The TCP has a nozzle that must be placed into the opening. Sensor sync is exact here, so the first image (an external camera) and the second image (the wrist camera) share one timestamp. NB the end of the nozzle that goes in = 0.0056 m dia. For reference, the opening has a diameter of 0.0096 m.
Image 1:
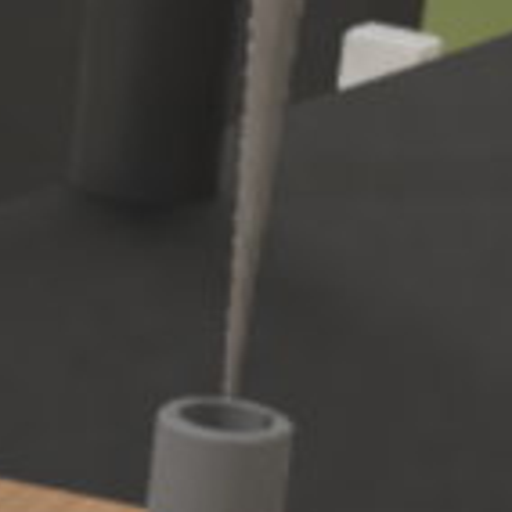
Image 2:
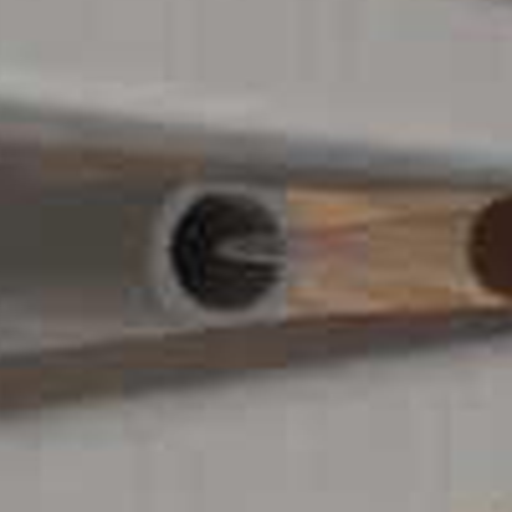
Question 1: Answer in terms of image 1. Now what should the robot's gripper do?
It's lined up and straight, so push it straight in.
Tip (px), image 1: (228, 401)
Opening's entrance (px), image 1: (226, 417)
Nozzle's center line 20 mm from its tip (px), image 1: (253, 199)
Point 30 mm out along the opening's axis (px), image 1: (264, 111)
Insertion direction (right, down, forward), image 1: [-0.12, 0.90, 0.41]
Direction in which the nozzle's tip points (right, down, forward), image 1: [-0.12, 0.91, 0.40]
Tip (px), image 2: (222, 248)
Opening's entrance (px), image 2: (227, 251)
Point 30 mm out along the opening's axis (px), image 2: (389, 251)
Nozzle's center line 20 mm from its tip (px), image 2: (322, 248)
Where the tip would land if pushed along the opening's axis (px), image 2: (215, 248)
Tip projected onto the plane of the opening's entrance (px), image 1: (227, 414)
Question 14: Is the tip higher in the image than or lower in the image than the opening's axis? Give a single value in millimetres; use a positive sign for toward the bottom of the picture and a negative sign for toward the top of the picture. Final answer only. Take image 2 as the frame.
-0.2
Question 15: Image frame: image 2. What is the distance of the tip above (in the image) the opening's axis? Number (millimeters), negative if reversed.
+0.2
